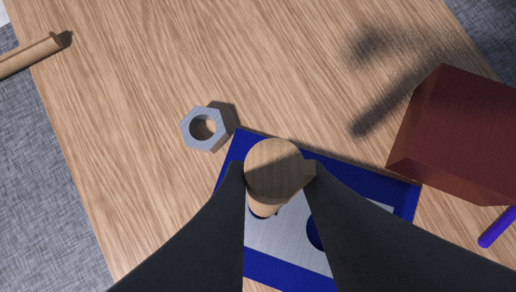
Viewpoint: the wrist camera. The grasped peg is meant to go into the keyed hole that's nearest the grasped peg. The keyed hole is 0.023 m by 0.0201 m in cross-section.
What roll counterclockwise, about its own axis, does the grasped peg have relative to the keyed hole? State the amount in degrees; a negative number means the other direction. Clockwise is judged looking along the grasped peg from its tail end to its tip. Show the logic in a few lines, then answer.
Across its tip, its midline runs from [245, 200] to [284, 199]
Matched to the keyed hole, that would run from [246, 193] to [283, 206]
So it's rolled about 20° counterclockwise
Final answer: 20
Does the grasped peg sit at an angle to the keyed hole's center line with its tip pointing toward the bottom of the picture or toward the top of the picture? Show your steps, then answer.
Tip at [264, 200]
50 mm back along its center line: [268, 187]
If it were straight, that would be at [257, 194]
The difference has a component of 7.4 px toward the top of the picture
At about 2.43 px/mm, that's 7.4 / 2.43 = 3.0 mm
Its tail end leans asin(3.0 / 50) = 3° that way, so its tip points toward the bottom of the picture
Final answer: Down
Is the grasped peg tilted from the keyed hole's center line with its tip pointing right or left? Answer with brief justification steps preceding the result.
Tip at [264, 200]
50 mm back along its center line: [268, 187]
If it were straight, that would be at [257, 194]
The difference has a component of 10.8 px right
At about 2.41 px/mm, that's 10.8 / 2.41 = 4.5 mm
Its tail end leans asin(4.5 / 50) = 5° that way, so its tip points left
Final answer: Left
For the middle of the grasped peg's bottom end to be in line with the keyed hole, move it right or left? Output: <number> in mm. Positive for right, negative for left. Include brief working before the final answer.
Tip at [264, 200], keyed hole at [261, 205]
Gap along the axis ≈ 74.8 mm
Pushed straight in, it lands at [270, 204]
Its miss has a component of 8.6 px right
Scale that way ≈ 1.31 px/mm
Offset = 8.6 / 1.31 = 6.6 mm
Final answer: -6.6
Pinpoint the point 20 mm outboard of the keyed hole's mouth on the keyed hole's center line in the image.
[259, 204]
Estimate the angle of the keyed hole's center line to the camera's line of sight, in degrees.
4
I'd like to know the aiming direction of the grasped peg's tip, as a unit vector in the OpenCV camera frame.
[-0.01, 0.25, 0.97]
